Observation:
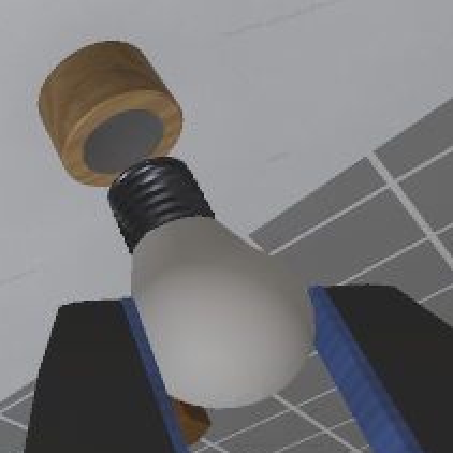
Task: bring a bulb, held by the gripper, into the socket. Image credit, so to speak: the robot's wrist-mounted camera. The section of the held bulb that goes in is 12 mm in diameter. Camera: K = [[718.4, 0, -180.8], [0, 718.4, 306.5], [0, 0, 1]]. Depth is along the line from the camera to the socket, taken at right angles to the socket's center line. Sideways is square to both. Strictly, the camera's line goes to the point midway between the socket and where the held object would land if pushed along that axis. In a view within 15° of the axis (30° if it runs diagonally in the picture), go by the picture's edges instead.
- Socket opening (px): (122, 142)
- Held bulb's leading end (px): (146, 184)
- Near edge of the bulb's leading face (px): (134, 162)
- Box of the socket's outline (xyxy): [82, 108, 163, 174]
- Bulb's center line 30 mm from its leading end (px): (229, 355)
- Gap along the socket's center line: 9.7 mm
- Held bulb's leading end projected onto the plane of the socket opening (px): (123, 143)
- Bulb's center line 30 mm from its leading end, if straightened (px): (240, 345)
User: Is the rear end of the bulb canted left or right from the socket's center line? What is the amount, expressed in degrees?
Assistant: Left, 3°
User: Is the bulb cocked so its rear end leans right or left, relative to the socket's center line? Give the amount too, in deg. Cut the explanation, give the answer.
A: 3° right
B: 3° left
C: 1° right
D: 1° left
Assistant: B
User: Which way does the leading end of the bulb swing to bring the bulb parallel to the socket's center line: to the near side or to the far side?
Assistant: Far side
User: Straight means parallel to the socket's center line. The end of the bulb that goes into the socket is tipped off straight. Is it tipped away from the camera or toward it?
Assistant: toward
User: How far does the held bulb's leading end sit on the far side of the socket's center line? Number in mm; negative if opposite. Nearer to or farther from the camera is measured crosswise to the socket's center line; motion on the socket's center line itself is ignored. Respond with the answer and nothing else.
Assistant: 0.2
